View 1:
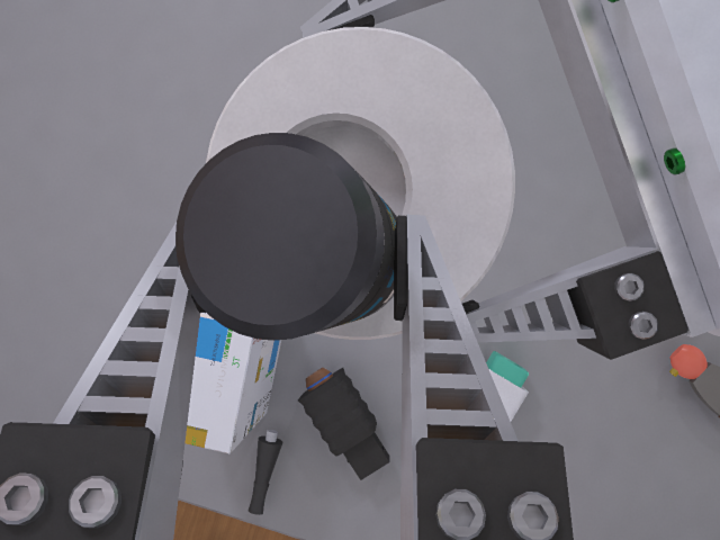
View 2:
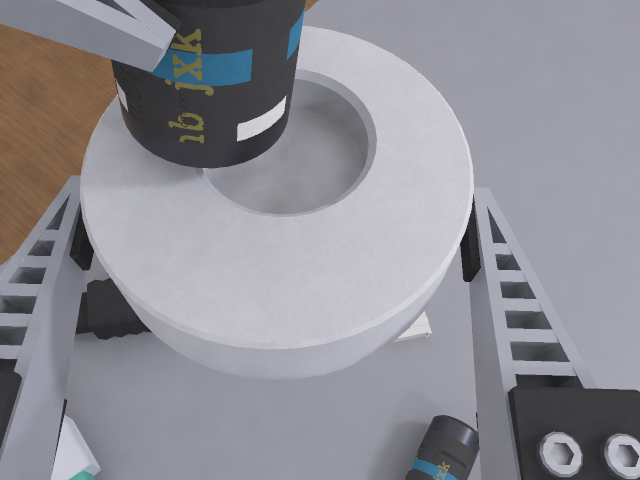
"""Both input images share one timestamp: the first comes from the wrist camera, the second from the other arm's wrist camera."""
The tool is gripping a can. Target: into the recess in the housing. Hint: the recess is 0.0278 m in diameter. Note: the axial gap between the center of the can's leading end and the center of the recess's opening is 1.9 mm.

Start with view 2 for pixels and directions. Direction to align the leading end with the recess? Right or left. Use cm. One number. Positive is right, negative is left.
1.16

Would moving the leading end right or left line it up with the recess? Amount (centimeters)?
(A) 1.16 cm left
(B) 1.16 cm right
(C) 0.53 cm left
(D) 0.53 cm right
B

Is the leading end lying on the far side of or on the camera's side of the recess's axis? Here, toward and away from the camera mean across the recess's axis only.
far side

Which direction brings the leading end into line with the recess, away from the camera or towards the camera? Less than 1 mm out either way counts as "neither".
towards

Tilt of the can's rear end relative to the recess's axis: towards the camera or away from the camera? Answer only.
away

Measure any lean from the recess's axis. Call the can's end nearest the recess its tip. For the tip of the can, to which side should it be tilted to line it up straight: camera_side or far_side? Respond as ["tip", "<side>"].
["tip", "far_side"]

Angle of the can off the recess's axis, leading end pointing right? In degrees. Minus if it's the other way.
-8

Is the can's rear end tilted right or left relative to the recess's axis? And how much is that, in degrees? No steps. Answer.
8° right
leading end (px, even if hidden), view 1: [342, 254]
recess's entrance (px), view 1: [335, 190]
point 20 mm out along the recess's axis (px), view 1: [324, 184]
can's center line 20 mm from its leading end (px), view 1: [320, 248]
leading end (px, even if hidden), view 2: [207, 112]
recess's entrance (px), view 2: [283, 136]
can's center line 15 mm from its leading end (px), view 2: [205, 36]
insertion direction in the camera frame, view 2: [-0.02, 0.49, 0.87]
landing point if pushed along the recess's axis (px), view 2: [209, 119]
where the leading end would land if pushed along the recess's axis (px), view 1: [343, 254]
